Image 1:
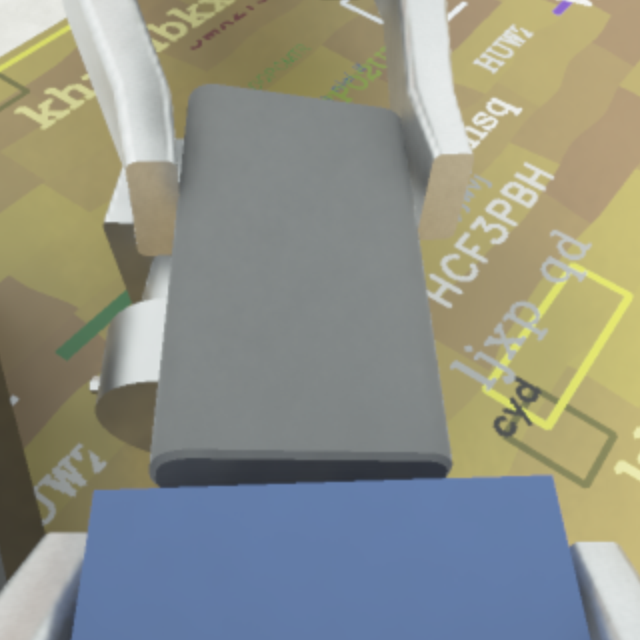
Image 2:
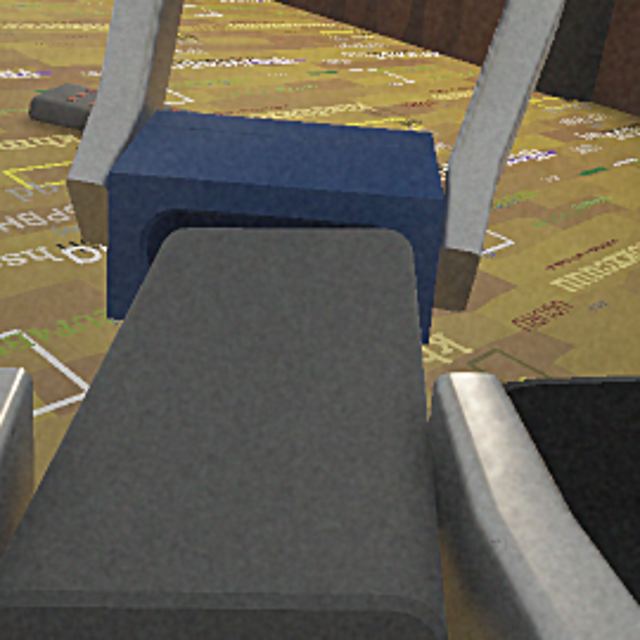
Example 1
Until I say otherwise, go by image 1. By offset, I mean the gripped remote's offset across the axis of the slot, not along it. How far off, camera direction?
3.6 mm too close to the camera.
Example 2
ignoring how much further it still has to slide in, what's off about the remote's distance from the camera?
it's too close
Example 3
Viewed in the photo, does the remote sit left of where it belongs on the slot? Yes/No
Yes
